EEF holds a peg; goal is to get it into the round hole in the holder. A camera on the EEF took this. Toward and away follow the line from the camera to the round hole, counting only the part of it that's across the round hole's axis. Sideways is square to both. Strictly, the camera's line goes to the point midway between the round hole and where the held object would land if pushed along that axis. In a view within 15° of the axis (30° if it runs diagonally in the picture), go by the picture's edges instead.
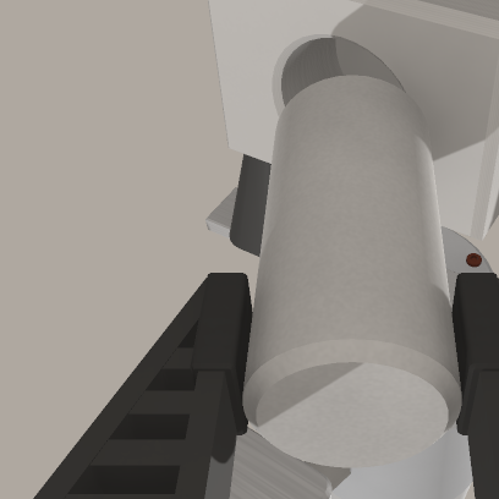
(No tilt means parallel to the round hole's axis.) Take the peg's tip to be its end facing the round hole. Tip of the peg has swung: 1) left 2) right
1

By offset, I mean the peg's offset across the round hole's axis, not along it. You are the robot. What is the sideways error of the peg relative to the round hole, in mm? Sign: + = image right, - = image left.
+4.8 mm

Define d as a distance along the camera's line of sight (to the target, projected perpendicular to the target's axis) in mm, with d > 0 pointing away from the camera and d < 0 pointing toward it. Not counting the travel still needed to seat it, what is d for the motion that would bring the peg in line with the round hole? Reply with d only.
4.0

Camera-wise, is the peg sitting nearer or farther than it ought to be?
nearer
